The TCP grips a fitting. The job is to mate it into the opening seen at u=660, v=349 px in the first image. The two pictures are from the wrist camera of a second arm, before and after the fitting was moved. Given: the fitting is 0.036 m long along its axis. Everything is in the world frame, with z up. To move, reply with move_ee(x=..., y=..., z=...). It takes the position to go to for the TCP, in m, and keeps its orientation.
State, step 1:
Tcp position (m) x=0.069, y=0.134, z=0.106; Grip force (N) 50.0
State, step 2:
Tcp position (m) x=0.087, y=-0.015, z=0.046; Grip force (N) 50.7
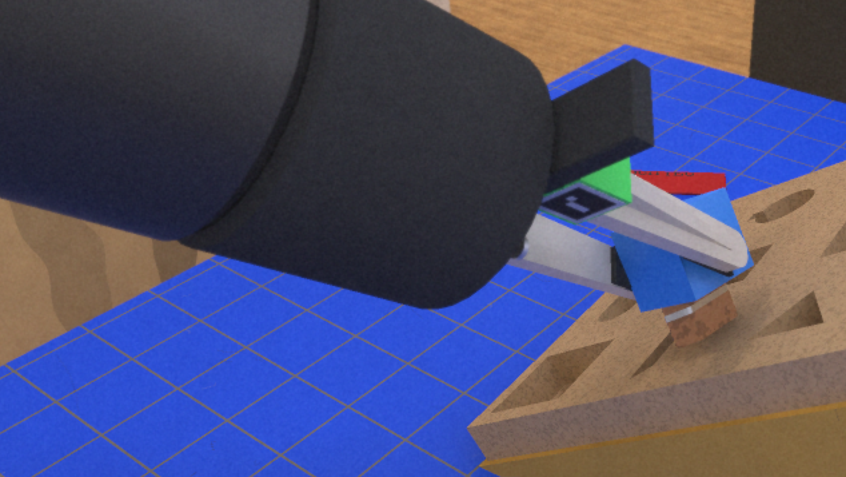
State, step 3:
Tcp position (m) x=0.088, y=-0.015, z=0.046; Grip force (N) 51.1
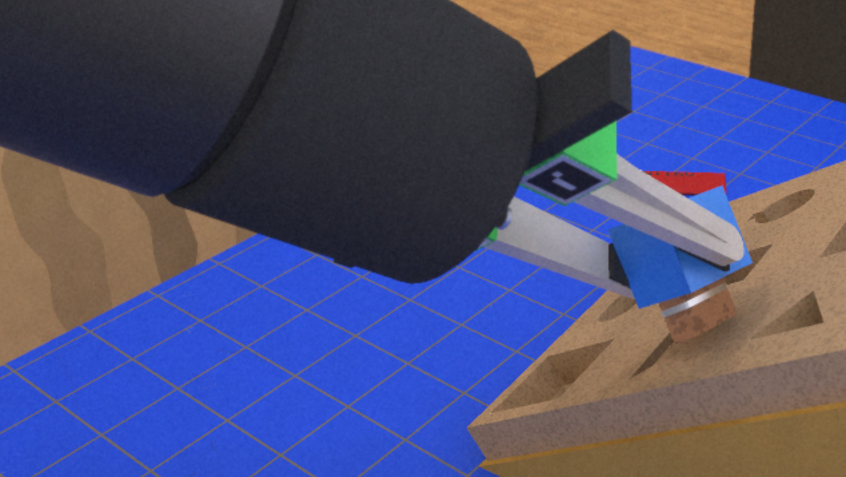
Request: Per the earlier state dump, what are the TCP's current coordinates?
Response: x=0.088, y=-0.015, z=0.046

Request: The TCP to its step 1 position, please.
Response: move_ee(x=0.069, y=0.134, z=0.106)
